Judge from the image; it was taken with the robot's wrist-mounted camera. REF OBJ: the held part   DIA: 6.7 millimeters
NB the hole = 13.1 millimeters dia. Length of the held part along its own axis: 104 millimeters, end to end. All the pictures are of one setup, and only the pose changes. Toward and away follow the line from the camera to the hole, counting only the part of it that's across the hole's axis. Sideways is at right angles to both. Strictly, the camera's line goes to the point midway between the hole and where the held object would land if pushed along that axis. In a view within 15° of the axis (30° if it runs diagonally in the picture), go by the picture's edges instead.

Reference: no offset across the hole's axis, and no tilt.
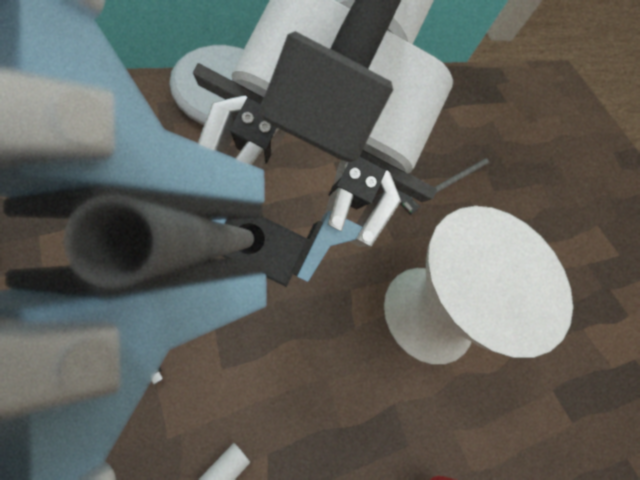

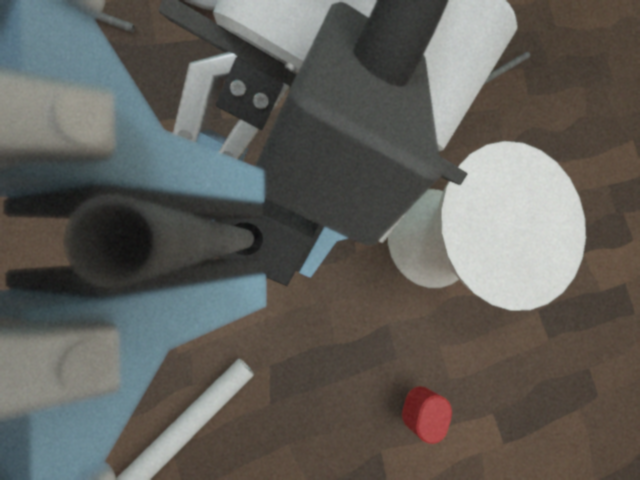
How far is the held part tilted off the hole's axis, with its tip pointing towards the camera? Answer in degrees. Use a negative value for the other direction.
-21
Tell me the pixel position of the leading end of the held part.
(244, 238)
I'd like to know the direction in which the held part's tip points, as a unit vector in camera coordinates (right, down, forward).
[-0.11, 0.00, 0.99]
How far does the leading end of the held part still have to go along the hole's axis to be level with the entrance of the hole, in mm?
3.9 mm

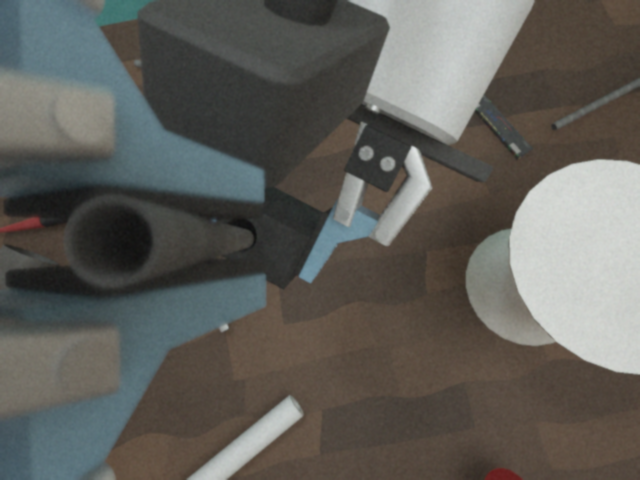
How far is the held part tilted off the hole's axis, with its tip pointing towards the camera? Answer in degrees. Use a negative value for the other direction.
-22
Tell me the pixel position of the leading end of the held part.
(244, 238)
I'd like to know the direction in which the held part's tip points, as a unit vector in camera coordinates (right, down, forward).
[-0.11, 0.00, 0.99]
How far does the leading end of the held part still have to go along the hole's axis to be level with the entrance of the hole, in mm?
4.1 mm

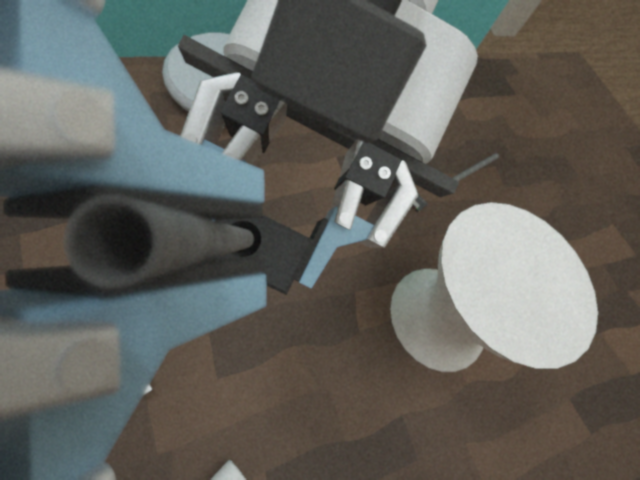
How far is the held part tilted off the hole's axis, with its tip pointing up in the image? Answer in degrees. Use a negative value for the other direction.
0
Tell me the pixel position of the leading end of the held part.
(244, 238)
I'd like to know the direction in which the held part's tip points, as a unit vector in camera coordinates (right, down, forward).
[-0.11, 0.00, 0.99]
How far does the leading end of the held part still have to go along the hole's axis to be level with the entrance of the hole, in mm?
Hard to tell when looking along the axis: roughly 0 to 3 mm. A look from the side would settle it.

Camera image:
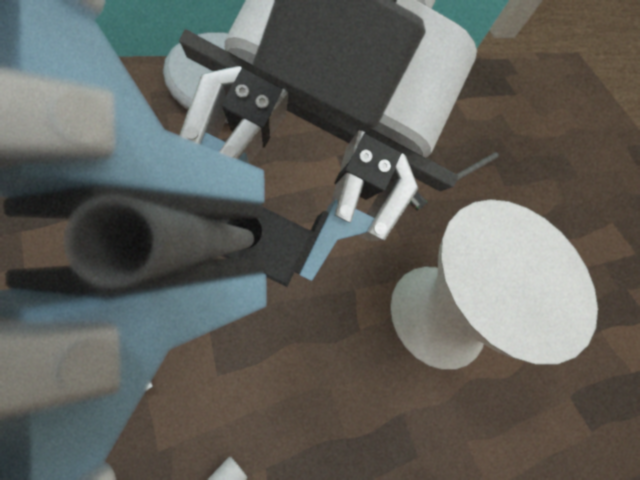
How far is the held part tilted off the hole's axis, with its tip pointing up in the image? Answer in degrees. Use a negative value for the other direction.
0
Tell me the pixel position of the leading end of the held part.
(244, 238)
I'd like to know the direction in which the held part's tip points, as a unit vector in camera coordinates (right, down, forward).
[-0.11, 0.00, 0.99]
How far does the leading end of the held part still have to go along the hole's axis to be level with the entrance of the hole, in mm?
Hard to tell when looking along the axis: roughly 0 to 4 mm. A look from the side would settle it.

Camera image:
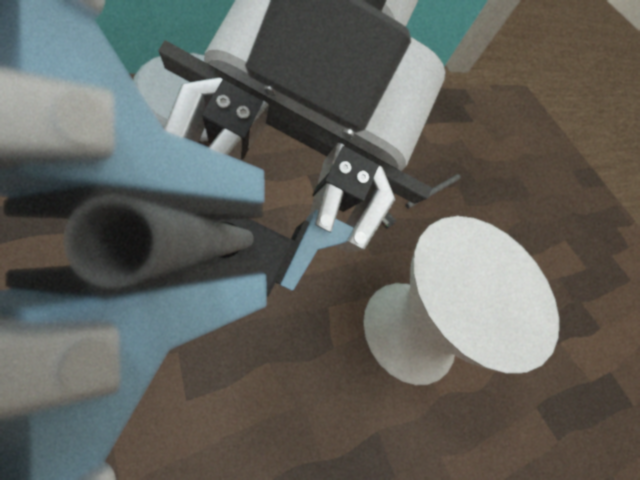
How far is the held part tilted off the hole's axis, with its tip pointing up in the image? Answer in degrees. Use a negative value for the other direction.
4
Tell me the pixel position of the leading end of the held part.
(244, 238)
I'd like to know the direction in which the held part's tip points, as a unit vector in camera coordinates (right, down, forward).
[-0.11, 0.00, 0.99]
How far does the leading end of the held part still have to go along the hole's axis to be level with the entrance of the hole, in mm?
Hard to tell when looking along the axis: roughly 0 to 3 mm. A look from the side would settle it.
